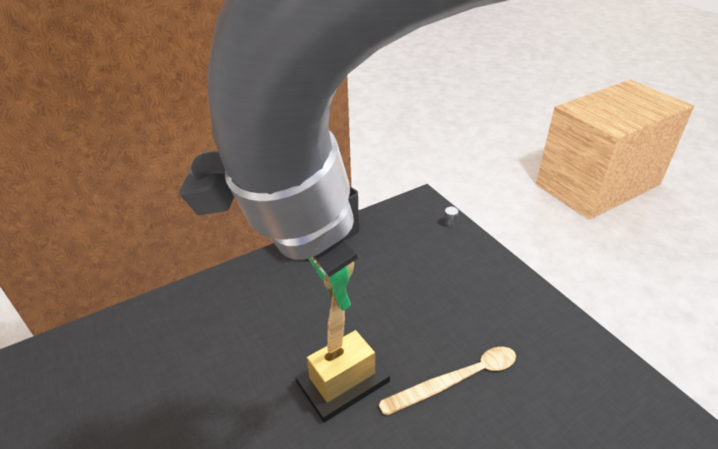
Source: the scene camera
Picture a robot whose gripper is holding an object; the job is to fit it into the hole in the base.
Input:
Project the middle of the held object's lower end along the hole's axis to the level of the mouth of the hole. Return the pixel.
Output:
(335, 351)

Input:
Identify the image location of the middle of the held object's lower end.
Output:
(334, 349)

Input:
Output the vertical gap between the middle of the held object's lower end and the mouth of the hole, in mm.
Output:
4.5

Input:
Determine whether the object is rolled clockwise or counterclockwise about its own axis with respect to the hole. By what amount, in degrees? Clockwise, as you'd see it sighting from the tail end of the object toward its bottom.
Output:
2 deg clockwise

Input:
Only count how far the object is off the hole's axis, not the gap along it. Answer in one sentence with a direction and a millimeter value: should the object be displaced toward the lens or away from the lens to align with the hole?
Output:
It should be displaced 2.6 mm toward the lens.

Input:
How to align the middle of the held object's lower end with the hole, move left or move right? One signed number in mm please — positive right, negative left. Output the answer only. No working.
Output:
-1.0

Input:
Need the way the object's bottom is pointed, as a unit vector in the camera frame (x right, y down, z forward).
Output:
[-0.06, 0.61, 0.79]

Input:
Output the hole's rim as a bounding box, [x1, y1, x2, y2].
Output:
[324, 347, 344, 361]

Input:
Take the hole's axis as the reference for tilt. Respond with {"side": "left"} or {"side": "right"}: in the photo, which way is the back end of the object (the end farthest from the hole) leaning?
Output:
{"side": "right"}

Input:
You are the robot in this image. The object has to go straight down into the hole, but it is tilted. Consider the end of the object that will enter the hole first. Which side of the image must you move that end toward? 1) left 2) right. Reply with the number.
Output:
2

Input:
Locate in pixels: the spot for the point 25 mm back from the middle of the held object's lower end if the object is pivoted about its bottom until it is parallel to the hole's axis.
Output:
(333, 333)

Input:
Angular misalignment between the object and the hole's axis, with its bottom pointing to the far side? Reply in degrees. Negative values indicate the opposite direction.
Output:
13

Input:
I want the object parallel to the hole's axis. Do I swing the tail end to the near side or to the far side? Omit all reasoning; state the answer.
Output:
far side

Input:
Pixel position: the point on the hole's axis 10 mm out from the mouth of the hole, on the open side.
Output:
(333, 348)

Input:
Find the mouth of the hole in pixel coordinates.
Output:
(334, 354)
